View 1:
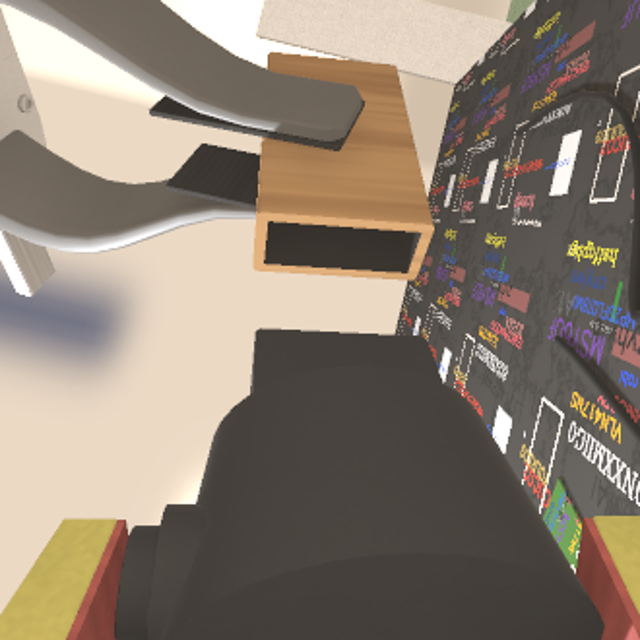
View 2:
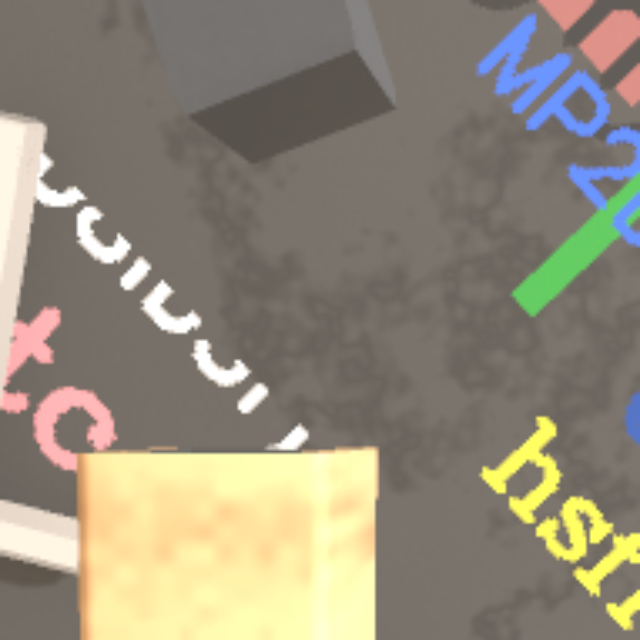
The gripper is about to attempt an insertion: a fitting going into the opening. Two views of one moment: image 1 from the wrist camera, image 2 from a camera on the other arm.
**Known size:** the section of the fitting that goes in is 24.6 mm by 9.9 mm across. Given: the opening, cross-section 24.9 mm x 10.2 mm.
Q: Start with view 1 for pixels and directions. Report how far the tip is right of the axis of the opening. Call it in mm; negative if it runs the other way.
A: -1.7
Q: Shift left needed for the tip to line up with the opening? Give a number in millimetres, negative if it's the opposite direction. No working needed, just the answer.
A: -1.7
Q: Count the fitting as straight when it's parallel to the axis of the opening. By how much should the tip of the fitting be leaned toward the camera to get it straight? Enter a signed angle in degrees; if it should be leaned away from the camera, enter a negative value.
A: 18.6°
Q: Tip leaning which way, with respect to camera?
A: Away from the camera.
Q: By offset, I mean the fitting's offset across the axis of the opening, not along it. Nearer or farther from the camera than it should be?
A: farther
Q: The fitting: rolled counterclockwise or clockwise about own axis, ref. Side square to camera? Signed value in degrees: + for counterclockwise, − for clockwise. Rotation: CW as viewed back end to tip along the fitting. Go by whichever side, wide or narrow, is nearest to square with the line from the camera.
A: -14.6
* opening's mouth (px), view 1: (341, 248)
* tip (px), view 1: (337, 358)
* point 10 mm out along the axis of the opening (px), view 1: (344, 296)
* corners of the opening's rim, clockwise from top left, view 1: (268, 221), (421, 232), (407, 273), (263, 264)
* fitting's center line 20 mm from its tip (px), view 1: (354, 467)
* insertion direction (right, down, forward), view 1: [-0.04, -0.69, 0.72]
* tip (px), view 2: (299, 112)
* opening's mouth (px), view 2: (239, 450)
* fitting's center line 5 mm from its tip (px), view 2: (271, 24)
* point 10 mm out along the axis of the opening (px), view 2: (238, 275)
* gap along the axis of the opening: 18.8 mm
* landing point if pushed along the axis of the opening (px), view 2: (298, 450)
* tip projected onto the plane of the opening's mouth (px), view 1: (332, 262)
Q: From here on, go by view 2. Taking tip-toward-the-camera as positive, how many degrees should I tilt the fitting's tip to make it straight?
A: -3.0 degrees
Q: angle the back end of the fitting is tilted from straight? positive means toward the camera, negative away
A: -3.0°
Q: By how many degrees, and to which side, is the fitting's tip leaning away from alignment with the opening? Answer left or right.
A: 18.7 degrees, right
